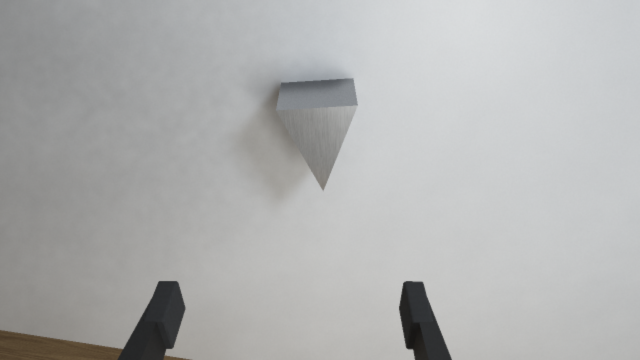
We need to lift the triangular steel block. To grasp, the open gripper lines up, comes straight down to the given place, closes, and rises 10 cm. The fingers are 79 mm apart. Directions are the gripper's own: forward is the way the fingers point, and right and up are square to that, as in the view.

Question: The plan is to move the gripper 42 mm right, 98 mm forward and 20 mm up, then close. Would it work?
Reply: No

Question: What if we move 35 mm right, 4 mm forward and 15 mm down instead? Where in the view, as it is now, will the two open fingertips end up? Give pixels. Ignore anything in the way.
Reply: [280, 312] and [483, 313]

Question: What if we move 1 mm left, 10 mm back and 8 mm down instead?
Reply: [176, 333] and [400, 334]
